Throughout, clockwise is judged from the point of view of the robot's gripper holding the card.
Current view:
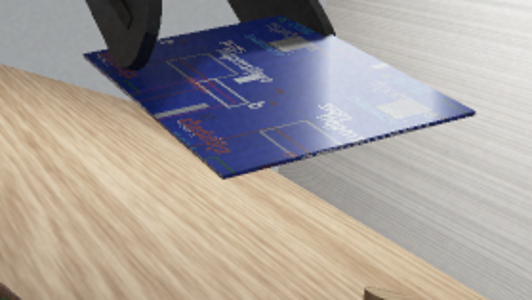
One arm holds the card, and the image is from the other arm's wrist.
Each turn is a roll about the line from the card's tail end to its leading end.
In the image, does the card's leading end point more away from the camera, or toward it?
Toward

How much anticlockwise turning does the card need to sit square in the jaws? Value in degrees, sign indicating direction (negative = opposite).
23
